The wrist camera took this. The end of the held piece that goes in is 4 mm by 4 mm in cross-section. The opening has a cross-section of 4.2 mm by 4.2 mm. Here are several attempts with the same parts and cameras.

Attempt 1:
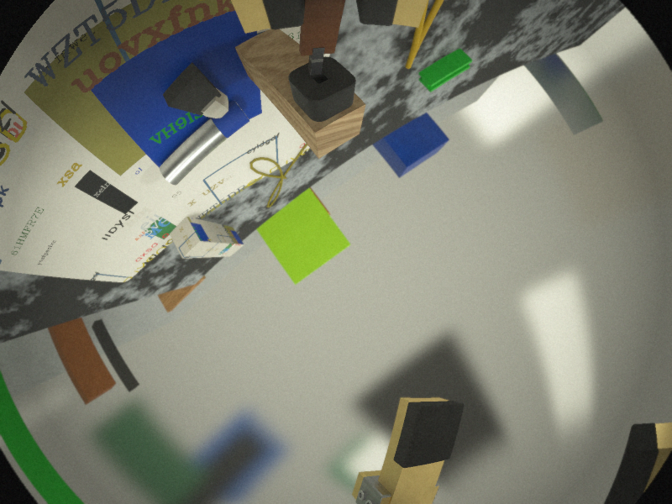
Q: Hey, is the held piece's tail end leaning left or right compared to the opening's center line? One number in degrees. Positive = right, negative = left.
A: 8
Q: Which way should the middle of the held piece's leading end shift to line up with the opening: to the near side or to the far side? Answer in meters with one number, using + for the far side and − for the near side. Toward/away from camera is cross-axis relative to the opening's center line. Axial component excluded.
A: -0.0026
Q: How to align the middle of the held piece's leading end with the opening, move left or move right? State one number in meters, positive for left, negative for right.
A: -0.0019
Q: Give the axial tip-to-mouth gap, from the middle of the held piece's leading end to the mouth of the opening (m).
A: 0.0014

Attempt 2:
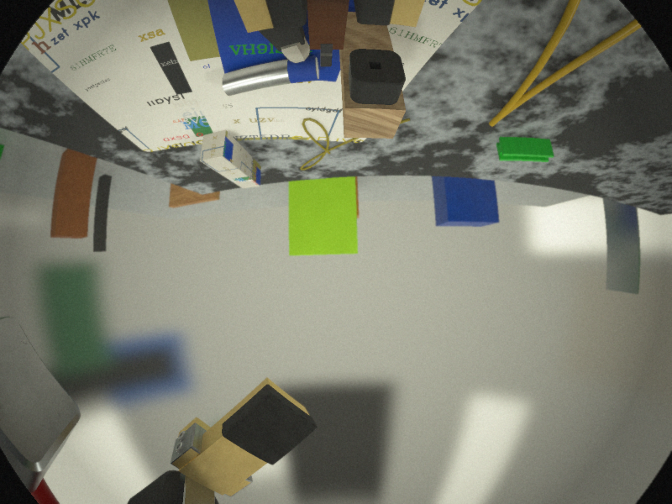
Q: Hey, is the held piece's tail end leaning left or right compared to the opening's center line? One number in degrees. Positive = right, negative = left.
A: 4
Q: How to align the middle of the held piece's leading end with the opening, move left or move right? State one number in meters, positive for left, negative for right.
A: -0.0181
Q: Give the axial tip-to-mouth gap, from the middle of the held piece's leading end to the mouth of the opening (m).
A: 0.0004

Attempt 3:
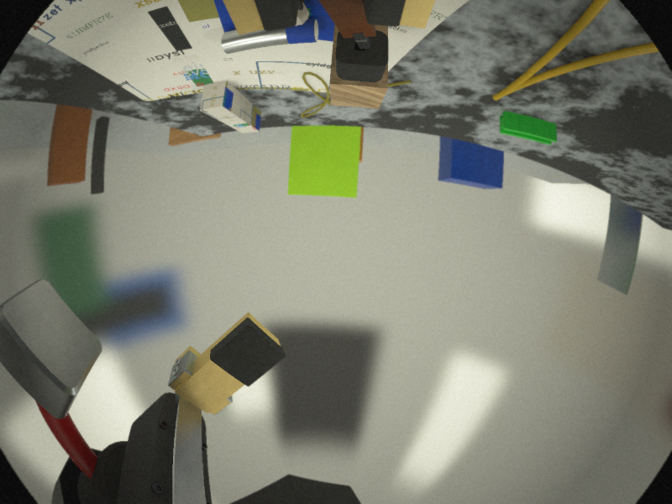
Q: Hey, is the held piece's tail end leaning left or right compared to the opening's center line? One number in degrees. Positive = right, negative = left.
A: -15
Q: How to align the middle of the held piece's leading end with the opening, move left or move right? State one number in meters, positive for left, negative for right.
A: 0.0017
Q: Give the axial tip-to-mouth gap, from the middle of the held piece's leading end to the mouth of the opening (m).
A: 0.0015

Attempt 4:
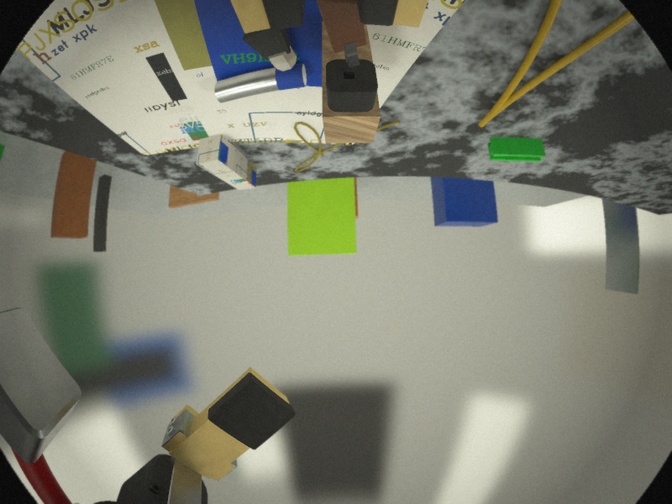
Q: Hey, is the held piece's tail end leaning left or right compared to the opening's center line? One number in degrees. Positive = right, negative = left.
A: -10
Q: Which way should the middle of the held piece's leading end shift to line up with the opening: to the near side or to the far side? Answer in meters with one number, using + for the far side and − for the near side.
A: 0.0004
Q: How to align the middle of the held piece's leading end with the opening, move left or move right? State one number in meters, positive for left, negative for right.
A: 0.0012
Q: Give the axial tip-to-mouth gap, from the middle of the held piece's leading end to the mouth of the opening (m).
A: 0.0077

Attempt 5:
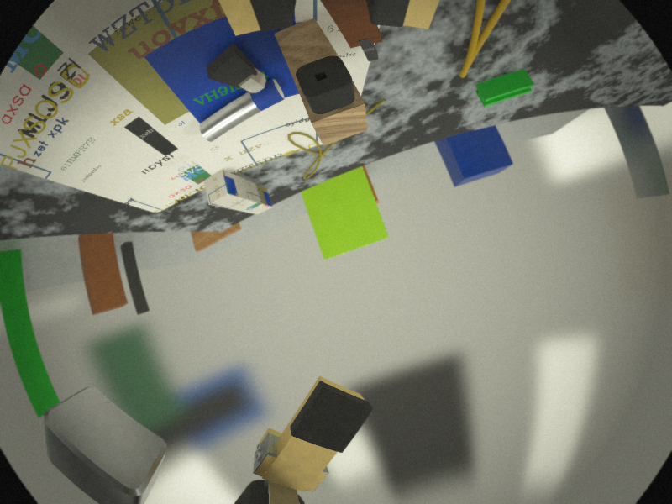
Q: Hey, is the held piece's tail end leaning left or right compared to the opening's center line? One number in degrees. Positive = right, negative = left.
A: -13
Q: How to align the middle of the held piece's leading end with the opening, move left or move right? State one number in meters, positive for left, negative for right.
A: 0.0210
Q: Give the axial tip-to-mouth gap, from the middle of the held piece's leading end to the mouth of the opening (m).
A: 0.0073

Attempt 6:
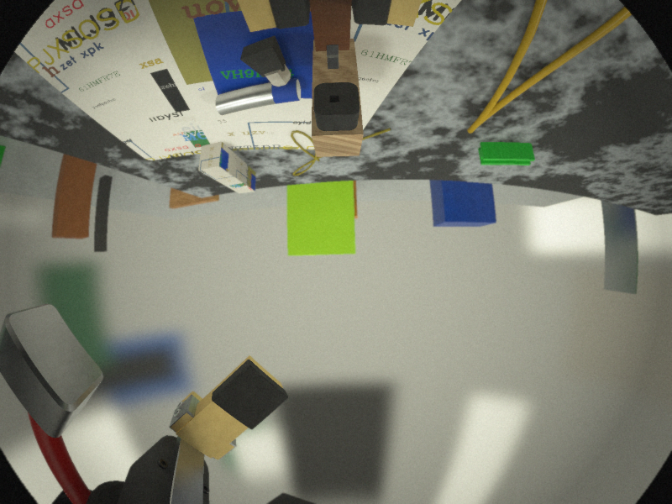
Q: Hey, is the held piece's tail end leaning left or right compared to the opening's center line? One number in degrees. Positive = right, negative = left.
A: 0
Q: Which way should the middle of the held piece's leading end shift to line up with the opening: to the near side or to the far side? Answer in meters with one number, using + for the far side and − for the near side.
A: 0.0000
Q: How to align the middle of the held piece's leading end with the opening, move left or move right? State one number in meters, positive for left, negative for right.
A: 0.0000
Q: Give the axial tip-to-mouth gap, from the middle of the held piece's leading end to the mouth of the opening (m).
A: 0.0222

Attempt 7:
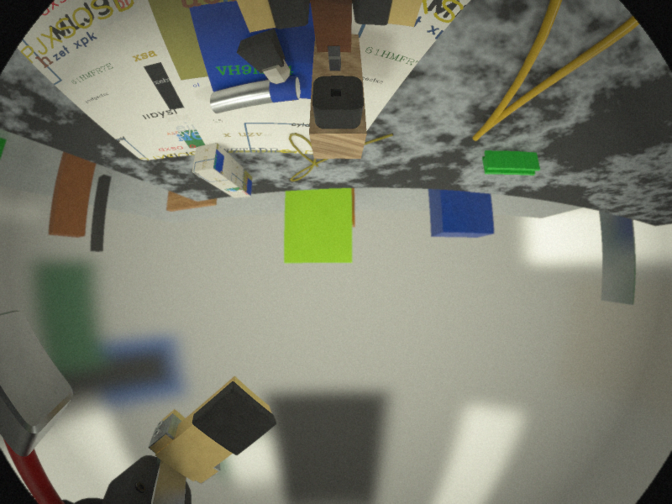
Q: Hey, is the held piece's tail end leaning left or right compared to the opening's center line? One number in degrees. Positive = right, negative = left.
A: -2
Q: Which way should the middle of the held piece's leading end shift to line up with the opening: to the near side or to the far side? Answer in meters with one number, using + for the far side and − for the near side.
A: -0.0030
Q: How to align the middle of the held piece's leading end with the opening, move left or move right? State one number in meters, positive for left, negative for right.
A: -0.0001
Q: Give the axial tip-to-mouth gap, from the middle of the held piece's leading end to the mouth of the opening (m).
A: 0.0118

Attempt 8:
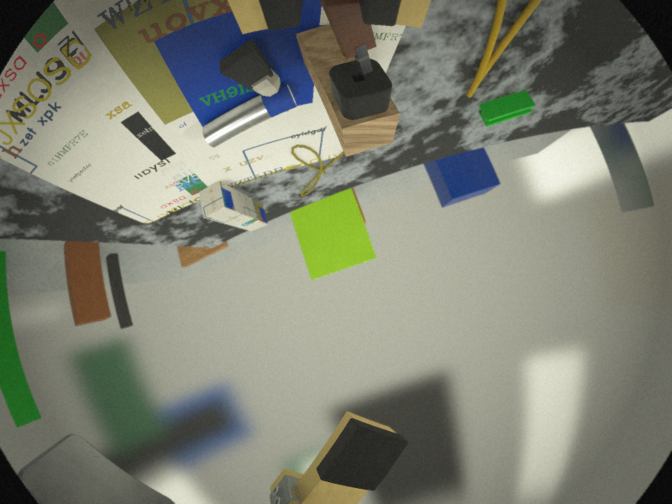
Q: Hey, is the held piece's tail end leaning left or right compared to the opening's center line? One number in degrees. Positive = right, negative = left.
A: -12
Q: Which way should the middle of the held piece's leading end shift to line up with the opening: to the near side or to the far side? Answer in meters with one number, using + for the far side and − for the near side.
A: -0.0006
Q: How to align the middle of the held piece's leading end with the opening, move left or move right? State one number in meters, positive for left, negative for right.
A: 0.0027
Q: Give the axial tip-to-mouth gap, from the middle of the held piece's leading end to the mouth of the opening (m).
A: 0.0035
